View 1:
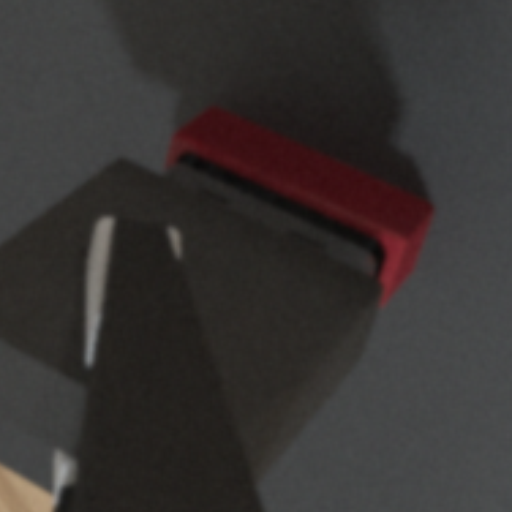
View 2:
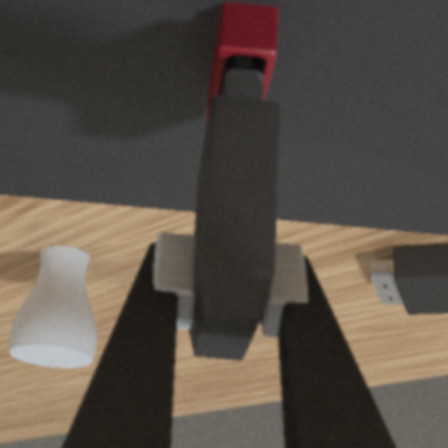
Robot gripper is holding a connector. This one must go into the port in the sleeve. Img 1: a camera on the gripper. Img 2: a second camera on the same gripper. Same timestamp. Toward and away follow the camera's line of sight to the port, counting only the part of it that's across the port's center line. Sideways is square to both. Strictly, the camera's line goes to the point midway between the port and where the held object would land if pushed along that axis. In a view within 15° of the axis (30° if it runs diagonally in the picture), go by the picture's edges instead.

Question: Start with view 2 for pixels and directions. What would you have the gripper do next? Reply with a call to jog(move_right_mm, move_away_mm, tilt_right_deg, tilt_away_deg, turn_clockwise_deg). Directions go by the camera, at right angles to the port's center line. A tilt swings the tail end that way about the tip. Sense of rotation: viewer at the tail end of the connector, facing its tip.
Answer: jog(0.1, 0.1, 0, 0, 0)
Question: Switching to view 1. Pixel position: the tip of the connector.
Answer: (265, 229)
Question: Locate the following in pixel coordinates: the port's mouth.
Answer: (274, 219)
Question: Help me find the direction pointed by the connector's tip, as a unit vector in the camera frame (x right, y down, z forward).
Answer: [0.54, -0.37, 0.75]
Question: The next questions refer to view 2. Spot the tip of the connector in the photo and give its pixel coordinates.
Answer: (237, 108)
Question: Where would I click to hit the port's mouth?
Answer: (238, 95)
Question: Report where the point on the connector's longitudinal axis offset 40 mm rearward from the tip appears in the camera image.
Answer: (225, 333)
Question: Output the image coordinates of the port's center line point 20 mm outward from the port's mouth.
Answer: (232, 200)
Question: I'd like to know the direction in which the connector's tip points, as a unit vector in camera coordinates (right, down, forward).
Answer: [0.07, -0.89, 0.45]
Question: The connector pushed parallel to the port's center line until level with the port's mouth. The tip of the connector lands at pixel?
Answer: (238, 95)
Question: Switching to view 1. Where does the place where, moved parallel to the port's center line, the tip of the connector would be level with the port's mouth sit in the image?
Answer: (275, 219)
